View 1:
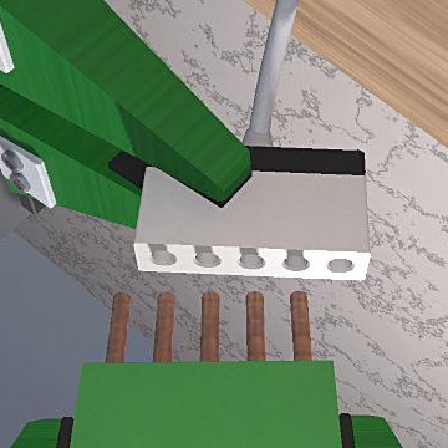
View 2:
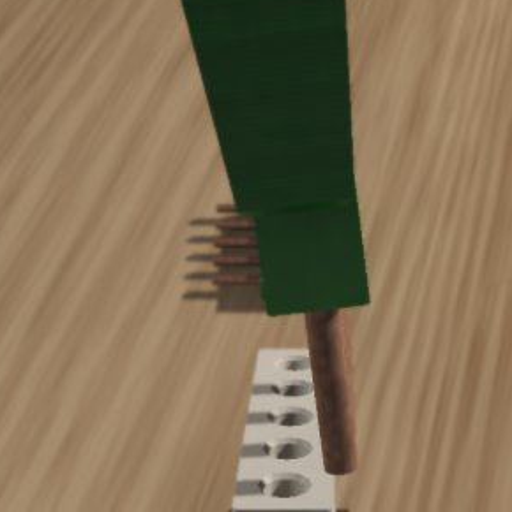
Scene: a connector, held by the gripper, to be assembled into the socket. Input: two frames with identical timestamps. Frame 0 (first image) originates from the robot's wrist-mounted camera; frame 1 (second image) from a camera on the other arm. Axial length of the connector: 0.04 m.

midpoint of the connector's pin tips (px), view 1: (210, 296)
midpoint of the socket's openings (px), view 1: (251, 262)
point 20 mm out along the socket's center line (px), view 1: (246, 367)
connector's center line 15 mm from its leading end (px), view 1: (209, 370)
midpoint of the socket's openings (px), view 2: (290, 416)
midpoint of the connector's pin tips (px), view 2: (340, 405)
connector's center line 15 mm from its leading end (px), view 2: (322, 266)
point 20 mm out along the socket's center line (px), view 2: (289, 242)
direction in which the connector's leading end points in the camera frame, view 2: [0.12, 0.99, 0.08]
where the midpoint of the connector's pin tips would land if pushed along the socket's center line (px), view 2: (340, 444)
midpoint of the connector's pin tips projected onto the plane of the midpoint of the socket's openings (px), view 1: (212, 275)

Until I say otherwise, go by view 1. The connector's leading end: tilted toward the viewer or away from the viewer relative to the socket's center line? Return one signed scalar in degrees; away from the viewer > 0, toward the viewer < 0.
+7

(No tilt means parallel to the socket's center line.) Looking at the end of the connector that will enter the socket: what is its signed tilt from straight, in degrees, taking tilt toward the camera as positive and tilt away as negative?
-7°

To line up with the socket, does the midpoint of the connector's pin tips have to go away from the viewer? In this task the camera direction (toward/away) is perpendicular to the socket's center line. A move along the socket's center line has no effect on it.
no

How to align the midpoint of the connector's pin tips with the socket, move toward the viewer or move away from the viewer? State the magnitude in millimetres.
5.8 mm toward

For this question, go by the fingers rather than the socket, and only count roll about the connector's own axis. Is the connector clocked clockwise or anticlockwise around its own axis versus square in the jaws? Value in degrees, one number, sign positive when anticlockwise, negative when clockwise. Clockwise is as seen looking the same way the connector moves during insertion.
0

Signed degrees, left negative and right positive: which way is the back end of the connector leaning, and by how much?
+3°

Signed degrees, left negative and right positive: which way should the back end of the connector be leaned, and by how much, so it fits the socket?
-3°

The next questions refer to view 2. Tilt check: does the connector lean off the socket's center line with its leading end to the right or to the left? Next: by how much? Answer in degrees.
7° right

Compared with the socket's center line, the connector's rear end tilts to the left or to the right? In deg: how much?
7° left

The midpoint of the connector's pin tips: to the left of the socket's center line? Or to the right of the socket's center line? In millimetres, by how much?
5.4 mm right

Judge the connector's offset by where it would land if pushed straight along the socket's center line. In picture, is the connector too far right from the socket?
Yes

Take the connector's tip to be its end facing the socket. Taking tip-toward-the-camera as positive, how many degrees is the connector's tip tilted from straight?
4 degrees

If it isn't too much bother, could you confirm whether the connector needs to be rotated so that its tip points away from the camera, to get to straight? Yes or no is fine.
Yes

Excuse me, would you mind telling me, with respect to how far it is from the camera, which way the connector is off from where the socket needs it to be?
Too near the camera
